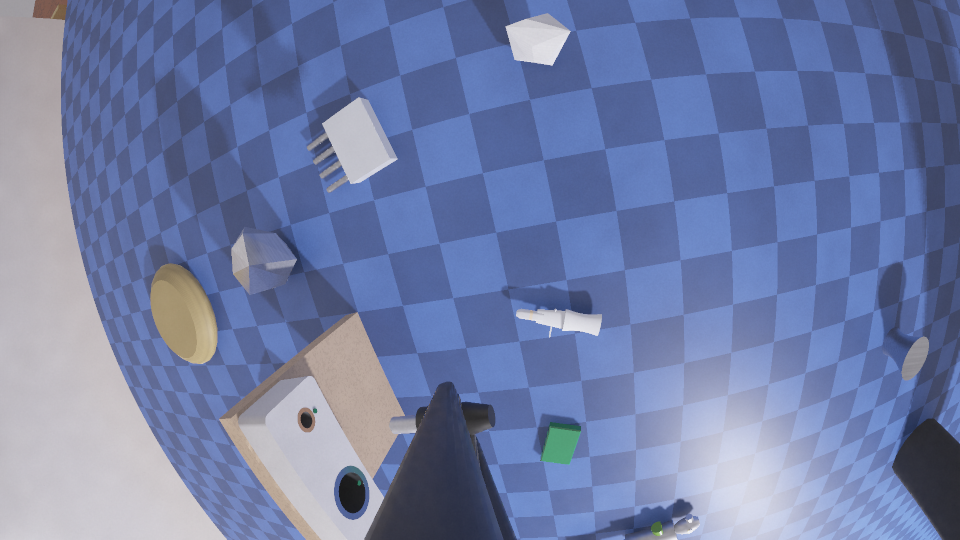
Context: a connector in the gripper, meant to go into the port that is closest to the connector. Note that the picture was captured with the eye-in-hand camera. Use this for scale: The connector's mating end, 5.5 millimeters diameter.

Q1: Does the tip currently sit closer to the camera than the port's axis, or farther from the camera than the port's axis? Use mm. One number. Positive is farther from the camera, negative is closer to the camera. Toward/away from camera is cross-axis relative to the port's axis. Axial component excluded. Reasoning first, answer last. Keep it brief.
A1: Tip at [392, 425], port at [306, 420]
Gap along the axis ≈ 34.0 mm
Pushed straight in, it lands at [313, 430]
Its miss has a component of 6.0 px farther from the camera
Scale that way ≈ 1.93 px/mm
Offset = 6.0 / 1.93 = 3.1 mm
=> 3.1
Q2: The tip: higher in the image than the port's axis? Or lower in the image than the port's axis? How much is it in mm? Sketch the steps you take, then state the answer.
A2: Tip at [392, 425], port at [306, 420]
Gap along the axis ≈ 34.0 mm
Pushed straight in, it lands at [313, 430]
Its miss has a component of 11.2 px down in the image
Scale that way ≈ 2.79 px/mm
Offset = 11.2 / 2.79 = 4.0 mm
=> lower, 4.0 mm
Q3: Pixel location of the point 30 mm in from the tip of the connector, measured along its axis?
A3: [484, 416]
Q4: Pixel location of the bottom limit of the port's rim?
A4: [307, 428]
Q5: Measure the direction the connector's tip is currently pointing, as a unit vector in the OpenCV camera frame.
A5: [-0.94, 0.23, 0.26]
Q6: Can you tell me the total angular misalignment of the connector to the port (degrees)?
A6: 2 degrees
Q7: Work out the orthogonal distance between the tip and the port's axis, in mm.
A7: 5.1 mm
